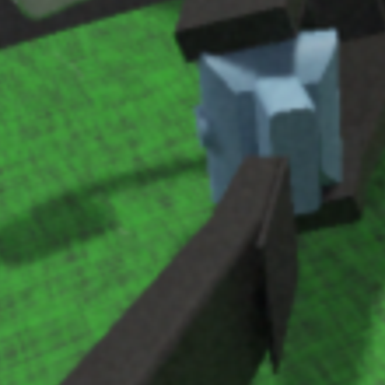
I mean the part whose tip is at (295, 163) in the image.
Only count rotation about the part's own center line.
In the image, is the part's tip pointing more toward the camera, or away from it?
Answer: toward
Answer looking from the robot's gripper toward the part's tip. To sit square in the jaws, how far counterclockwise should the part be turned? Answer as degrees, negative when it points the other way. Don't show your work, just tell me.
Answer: -16
